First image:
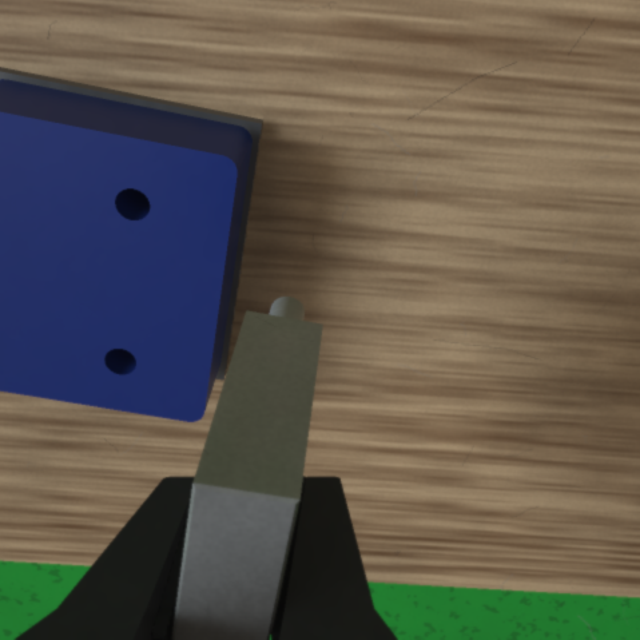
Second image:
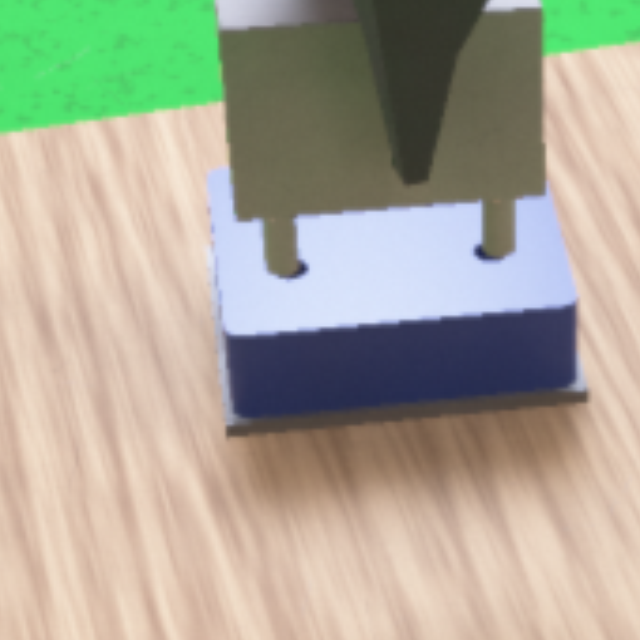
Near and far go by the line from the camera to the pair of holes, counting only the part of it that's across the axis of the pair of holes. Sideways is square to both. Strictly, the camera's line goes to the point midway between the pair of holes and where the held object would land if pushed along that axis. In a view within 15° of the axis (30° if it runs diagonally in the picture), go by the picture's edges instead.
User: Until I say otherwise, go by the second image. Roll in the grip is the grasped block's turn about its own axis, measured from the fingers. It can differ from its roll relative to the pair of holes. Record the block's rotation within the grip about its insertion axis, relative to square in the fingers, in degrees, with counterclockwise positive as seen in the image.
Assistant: -12°

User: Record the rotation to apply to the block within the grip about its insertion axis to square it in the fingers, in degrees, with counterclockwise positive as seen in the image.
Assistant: +12°

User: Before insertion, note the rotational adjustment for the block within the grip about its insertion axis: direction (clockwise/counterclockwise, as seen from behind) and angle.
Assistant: Counterclockwise, 12°

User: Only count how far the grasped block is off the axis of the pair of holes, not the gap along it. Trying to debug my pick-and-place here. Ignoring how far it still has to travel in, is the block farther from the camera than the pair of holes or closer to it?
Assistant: Closer

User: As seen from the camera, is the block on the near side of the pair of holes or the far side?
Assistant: near
